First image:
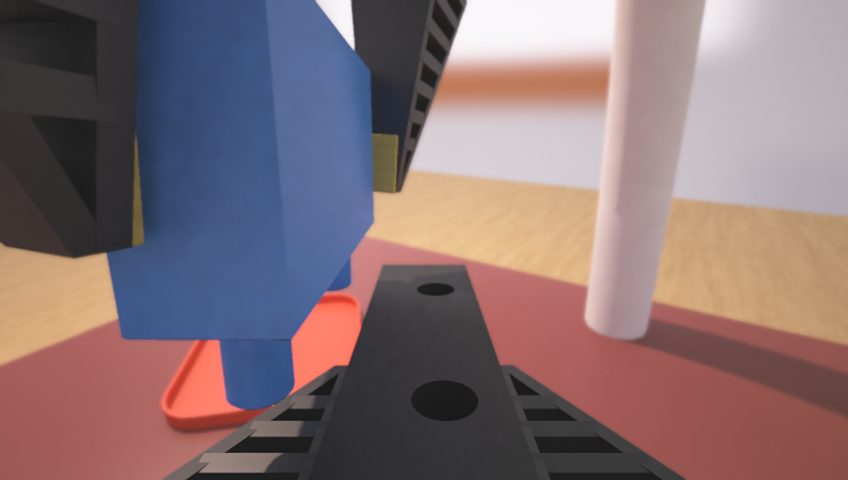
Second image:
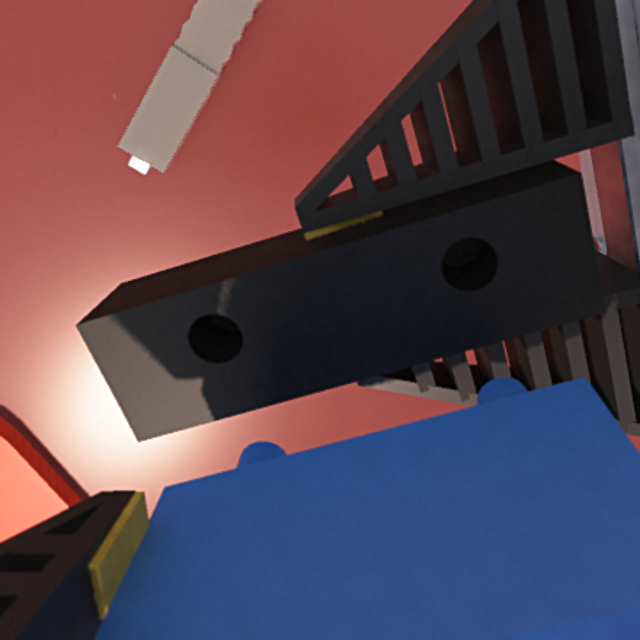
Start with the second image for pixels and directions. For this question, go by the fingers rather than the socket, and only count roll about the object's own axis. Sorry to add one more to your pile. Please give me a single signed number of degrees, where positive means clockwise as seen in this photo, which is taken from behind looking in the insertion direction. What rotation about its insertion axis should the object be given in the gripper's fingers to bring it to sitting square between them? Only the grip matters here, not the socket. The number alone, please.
15

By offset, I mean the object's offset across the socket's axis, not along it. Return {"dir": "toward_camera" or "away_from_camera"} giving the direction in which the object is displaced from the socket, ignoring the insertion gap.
{"dir": "away_from_camera"}

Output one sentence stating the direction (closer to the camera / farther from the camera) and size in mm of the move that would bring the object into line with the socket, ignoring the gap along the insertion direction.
Move it 24 mm closer to the camera.

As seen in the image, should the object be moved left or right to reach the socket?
Left

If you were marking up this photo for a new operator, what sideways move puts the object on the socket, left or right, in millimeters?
Left, 7 mm

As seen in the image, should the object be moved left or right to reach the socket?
Left
